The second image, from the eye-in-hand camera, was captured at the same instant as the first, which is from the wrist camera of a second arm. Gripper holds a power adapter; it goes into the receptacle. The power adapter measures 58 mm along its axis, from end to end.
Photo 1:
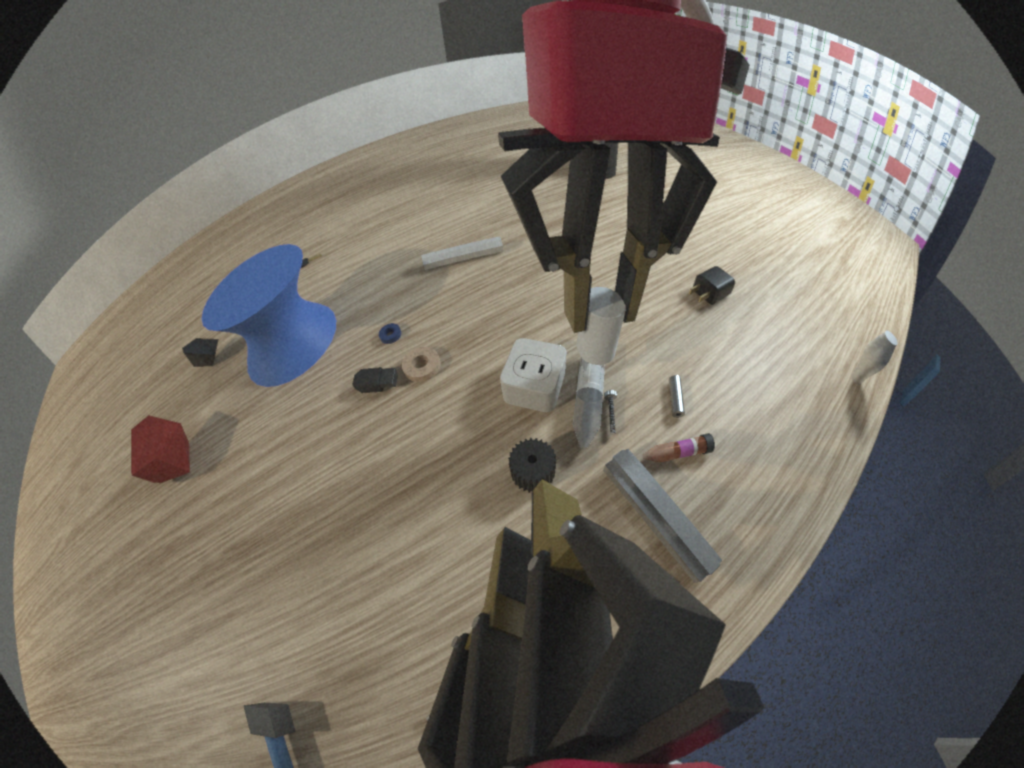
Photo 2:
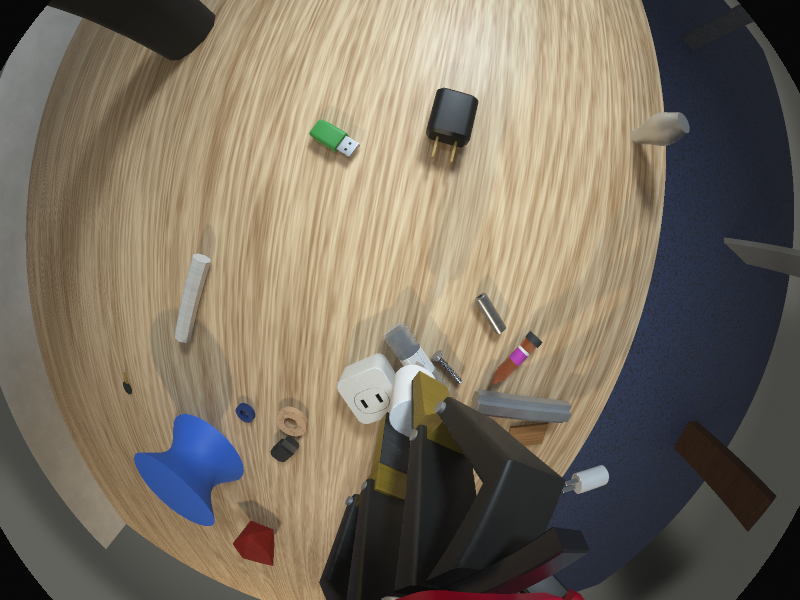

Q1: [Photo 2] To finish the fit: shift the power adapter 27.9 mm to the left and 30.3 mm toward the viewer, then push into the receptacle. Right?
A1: No. That move goes the wrong way. Turn the power adapter 30.5 deg clockwise, as seen from its tail end. Move the power adapter 27.9 mm to the left and 30.3 mm away from the viewer. Then slide it straight in.
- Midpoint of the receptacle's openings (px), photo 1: [532, 366]
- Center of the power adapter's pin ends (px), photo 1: [592, 365]
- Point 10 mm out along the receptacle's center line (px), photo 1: [532, 357]
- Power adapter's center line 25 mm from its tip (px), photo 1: [597, 340]
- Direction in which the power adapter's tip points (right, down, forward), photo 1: [0.06, 0.59, 0.81]
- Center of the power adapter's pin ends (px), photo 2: [414, 370]
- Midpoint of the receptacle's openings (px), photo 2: [371, 401]
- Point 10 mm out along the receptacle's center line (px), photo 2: [370, 408]
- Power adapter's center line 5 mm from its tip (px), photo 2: [414, 373]
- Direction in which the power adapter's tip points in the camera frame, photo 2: [0.05, -0.21, 0.98]
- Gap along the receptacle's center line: 1.4 mm
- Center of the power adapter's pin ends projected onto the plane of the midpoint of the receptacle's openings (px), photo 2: [414, 369]
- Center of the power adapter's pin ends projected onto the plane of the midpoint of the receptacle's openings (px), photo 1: [592, 367]
